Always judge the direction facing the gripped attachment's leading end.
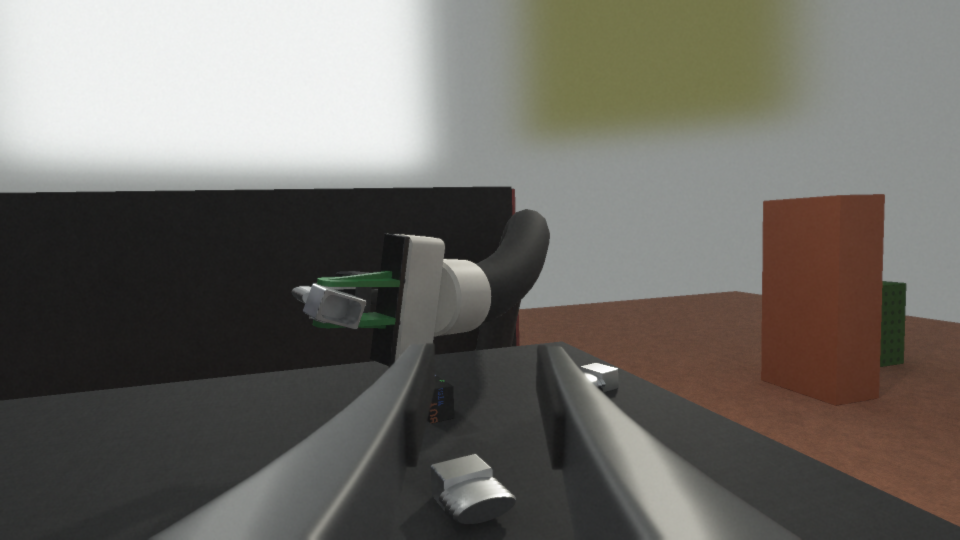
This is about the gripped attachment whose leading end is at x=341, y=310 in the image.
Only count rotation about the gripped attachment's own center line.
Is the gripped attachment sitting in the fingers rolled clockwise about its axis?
yes
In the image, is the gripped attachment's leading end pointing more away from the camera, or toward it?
toward
